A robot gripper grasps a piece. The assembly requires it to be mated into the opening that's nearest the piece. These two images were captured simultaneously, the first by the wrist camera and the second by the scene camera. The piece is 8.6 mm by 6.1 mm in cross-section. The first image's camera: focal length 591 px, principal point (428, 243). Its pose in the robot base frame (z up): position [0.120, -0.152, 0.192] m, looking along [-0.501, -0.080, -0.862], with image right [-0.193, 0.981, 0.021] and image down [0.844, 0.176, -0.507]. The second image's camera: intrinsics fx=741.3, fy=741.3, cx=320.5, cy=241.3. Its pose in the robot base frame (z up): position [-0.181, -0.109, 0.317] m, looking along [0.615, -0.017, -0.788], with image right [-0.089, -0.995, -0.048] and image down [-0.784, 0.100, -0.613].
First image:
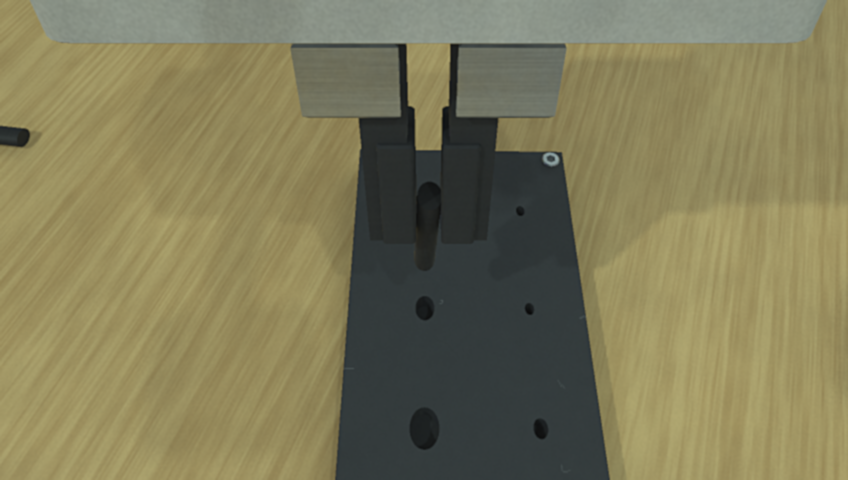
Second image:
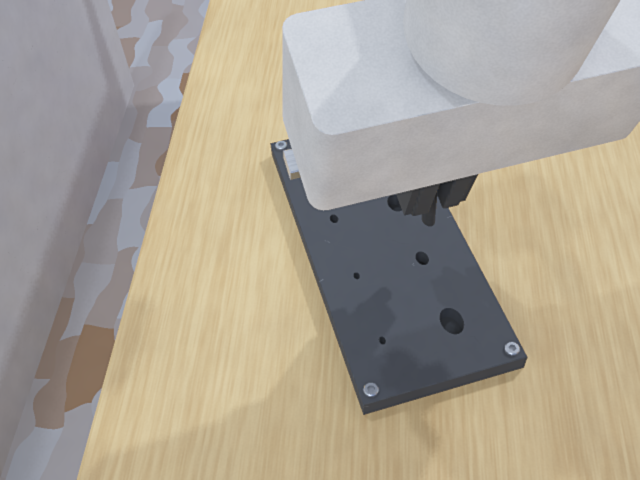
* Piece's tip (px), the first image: (424, 257)
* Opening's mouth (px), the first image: (424, 308)
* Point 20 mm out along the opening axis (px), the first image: (425, 281)
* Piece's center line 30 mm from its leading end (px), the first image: (429, 197)
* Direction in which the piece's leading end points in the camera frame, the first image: [-0.05, 0.51, 0.86]
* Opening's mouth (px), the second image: (422, 258)
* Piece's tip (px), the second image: (428, 219)
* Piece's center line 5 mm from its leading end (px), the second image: (428, 212)
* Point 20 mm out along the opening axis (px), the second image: (424, 233)
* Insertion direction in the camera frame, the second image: [0.05, 0.61, 0.79]
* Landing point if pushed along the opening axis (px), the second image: (424, 259)
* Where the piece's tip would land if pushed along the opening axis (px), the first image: (423, 304)

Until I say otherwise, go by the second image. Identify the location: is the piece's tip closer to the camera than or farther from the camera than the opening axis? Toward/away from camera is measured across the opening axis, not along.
Closer

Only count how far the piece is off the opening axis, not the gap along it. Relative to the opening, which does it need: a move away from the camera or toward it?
away

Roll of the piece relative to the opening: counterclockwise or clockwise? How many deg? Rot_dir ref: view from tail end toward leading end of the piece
0°

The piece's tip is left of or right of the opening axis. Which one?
Right

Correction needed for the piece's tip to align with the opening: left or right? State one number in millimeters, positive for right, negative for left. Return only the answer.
-1

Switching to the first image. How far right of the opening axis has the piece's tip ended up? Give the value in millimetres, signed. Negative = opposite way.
-1
